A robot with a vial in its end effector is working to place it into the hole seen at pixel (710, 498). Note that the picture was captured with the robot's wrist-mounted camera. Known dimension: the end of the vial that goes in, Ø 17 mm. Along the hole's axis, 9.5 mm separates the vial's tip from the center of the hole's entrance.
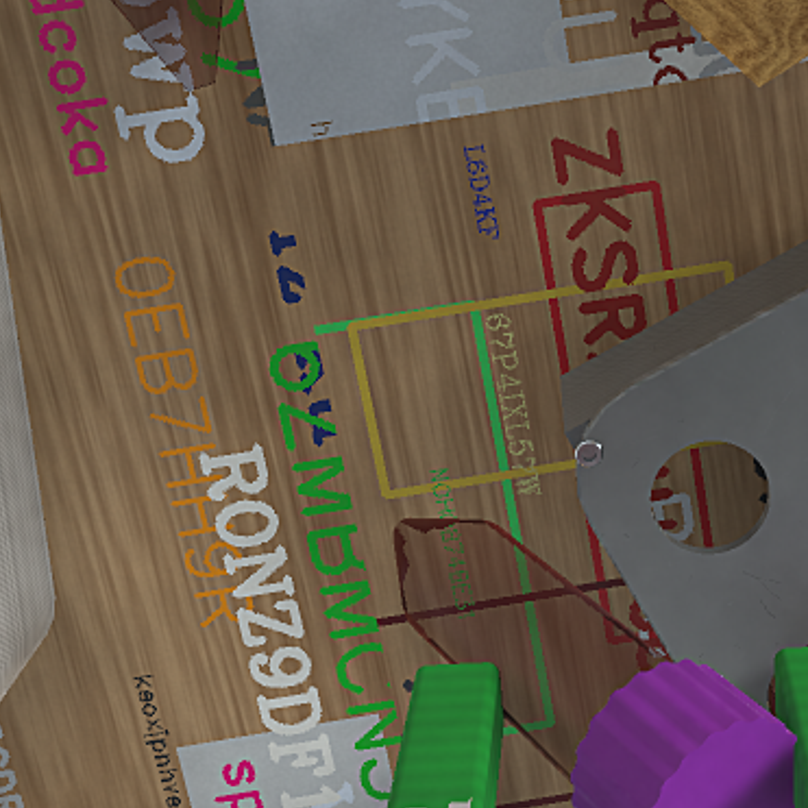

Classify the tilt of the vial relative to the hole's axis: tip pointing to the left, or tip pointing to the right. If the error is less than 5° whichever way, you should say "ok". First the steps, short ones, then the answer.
Tip at (406,532)
50 mm back along its center line: (612,714)
If it were straight, that would be at (367,720)
The difference has a component of 240.5 px to the right
At about 9.29 px/mm, that's 240.5 / 9.29 = 25.9 mm
Its back end leans asin(25.9 / 50) = 31° that way, so its tip points to the left
So: left

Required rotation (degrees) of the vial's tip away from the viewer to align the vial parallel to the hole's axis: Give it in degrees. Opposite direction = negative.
8
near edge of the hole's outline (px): (708,441)
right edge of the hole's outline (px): (770,493)
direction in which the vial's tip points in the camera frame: [-0.57, -0.28, 0.77]
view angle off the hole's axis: 23°
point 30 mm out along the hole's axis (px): (740,586)
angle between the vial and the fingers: 34°
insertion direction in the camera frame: [-0.06, -0.24, 0.97]
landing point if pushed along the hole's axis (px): (411,506)
